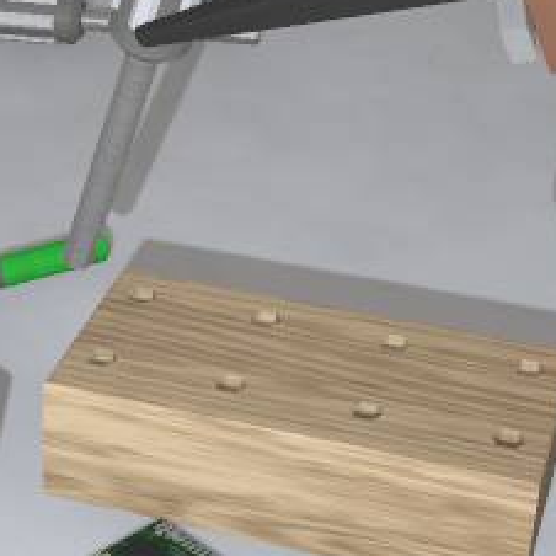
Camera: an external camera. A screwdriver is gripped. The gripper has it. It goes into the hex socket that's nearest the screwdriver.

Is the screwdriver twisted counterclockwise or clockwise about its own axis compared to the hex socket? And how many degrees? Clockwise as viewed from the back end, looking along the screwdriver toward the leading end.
Can't tell exactly from this view: probably between 9° counterclockwise and 45° counterclockwise. A closer look or another angle would help.
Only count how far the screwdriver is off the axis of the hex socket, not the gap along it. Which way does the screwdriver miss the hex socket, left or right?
left
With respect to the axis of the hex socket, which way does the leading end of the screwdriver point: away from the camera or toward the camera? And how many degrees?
away, 13°
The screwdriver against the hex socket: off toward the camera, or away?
away
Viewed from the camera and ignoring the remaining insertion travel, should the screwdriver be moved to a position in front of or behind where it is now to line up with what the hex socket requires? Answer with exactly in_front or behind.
in_front
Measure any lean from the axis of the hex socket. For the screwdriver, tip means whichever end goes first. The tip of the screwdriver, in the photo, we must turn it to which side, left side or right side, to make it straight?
right
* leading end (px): (76,261)
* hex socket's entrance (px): (100,357)
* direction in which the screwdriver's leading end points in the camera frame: [-0.21, 0.72, 0.66]
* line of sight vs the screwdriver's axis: 49°
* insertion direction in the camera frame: [0.00, 0.87, 0.49]
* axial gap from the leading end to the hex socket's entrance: 25 mm
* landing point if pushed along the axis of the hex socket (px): (75,341)
